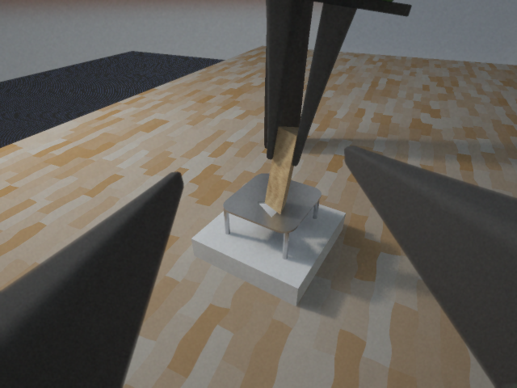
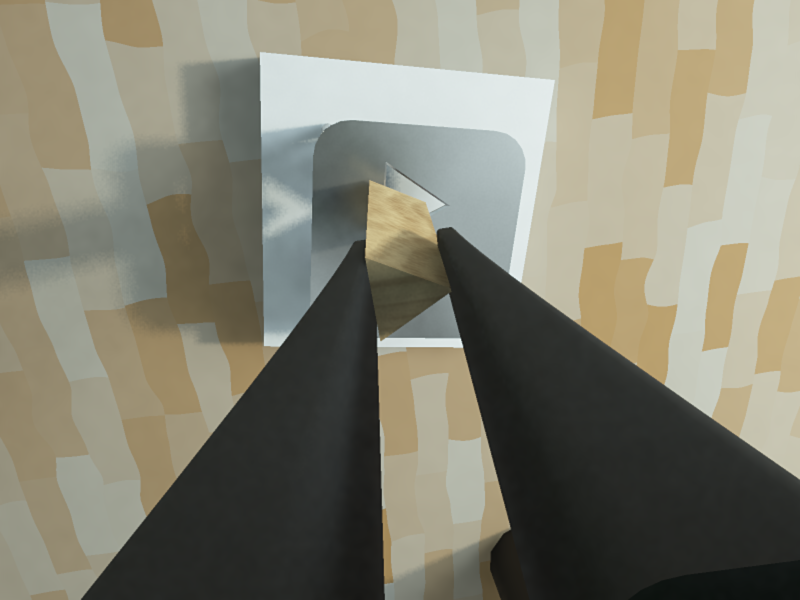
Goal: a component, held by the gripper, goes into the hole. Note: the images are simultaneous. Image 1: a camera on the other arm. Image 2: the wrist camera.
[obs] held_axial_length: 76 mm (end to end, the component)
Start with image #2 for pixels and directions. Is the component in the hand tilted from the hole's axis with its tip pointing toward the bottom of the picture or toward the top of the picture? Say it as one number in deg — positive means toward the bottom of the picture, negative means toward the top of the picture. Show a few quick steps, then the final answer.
Tip at (391, 207)
50 mm back along its center line: (396, 256)
If it were straight, that would be at (416, 242)
The difference has a component of 13.1 px toward the bottom of the picture
At about 3.59 px/mm, that's 13.1 / 3.59 = 3.6 mm
Its rear end leans asin(3.6 / 50) = 4° that way, so its tip points toward the top of the picture
Answer: -4
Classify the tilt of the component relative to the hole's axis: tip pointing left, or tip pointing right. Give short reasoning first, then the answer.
Tip at (391, 207)
50 mm back along its center line: (396, 256)
If it were straight, that would be at (416, 242)
The difference has a component of 19.6 px left
At about 3.66 px/mm, that's 19.6 / 3.66 = 5.4 mm
Its rear end leans asin(5.4 / 50) = 6° that way, so its tip points right
Answer: Right
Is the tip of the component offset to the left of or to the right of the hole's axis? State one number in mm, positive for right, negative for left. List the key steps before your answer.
Tip at (391, 207), hole at (405, 203)
Gap along the axis ≈ 1.5 mm
Pushed straight in, it lands at (391, 206)
Its miss has a component of 14.5 px left
Scale that way ≈ 2.75 px/mm
Offset = 14.5 / 2.75 = 5.3 mm
Answer: -5.3
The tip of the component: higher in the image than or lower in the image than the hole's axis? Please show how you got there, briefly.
Tip at (391, 207), hole at (405, 203)
Gap along the axis ≈ 1.5 mm
Pushed straight in, it lands at (391, 206)
Its miss has a component of 2.5 px toward the bottom of the picture
Scale that way ≈ 2.78 px/mm
Offset = 2.5 / 2.78 = 0.9 mm
Answer: Lower
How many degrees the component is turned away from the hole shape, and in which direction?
13° counterclockwise
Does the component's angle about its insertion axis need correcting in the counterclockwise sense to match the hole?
No.
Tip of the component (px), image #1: (276, 206)
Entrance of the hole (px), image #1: (271, 206)
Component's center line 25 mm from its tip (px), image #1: (281, 184)
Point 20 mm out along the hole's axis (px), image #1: (271, 189)
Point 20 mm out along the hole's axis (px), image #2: (415, 214)
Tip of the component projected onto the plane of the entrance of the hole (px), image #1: (276, 207)
